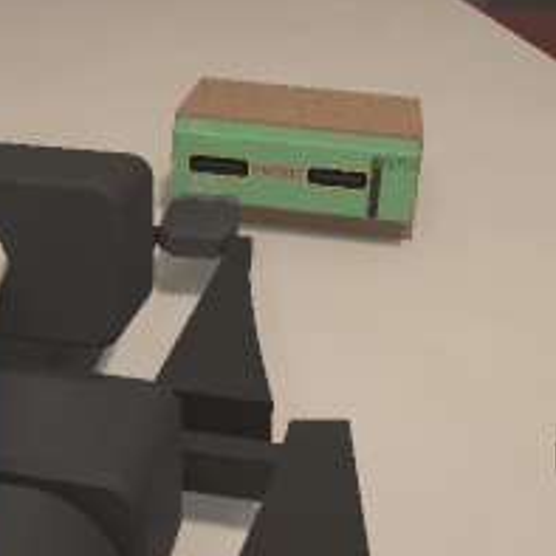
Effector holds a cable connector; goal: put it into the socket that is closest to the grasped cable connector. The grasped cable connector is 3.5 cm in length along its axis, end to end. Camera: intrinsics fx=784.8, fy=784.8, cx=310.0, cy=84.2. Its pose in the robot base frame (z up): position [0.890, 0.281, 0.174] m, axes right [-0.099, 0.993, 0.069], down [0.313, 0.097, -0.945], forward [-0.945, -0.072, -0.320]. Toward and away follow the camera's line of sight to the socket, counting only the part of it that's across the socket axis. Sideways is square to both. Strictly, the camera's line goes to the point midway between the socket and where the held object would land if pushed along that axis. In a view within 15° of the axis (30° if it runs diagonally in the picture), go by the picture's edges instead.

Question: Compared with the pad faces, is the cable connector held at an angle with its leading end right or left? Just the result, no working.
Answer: left

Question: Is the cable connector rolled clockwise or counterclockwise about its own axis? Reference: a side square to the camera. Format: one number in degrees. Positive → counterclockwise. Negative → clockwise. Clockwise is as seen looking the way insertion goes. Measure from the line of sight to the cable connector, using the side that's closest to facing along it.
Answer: 15

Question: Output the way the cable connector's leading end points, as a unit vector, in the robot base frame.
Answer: [-1.00, -0.08, 0.00]

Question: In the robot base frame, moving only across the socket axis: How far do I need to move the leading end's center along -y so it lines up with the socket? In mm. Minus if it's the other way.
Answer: 0.3

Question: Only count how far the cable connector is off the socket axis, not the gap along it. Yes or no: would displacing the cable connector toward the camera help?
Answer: Yes

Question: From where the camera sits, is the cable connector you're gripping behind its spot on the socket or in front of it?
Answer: Behind

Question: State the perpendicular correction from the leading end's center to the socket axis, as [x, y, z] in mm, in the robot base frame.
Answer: [0.0, -0.3, 6.2]

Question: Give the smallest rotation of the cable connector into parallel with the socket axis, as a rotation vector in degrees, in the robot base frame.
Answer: [0, 0, -4]
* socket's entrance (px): (218, 166)
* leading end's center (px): (208, 202)
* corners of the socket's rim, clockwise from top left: (189, 154), (249, 160), (248, 178), (189, 171)
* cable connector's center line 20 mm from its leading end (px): (200, 226)
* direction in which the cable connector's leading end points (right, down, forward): [0.02, -0.32, 0.95]

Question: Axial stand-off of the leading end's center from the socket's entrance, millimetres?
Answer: Can't tell exactly from this far: about 6 to 40 mm. A closer look would settle it.
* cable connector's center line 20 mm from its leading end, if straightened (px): (196, 226)
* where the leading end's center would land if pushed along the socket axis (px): (219, 179)
